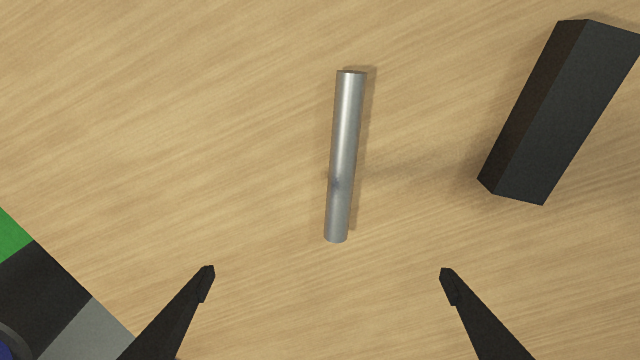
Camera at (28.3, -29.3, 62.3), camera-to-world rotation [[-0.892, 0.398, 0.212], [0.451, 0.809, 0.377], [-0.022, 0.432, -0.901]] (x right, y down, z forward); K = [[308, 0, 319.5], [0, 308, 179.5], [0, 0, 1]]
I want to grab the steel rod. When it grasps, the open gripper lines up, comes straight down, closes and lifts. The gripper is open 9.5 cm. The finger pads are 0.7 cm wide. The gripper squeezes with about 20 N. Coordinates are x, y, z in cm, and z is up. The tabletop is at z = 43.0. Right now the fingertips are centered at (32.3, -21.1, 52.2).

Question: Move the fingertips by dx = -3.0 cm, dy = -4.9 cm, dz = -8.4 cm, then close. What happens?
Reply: It's held firmly, and lifts cleanly.

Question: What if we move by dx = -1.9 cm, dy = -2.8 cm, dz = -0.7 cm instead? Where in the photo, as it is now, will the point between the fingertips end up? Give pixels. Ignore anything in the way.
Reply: (336, 193)

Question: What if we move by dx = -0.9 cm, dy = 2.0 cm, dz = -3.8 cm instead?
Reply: (356, 242)

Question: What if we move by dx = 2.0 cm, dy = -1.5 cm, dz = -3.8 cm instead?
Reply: (280, 214)

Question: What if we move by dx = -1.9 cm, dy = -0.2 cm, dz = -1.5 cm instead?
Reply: (363, 231)
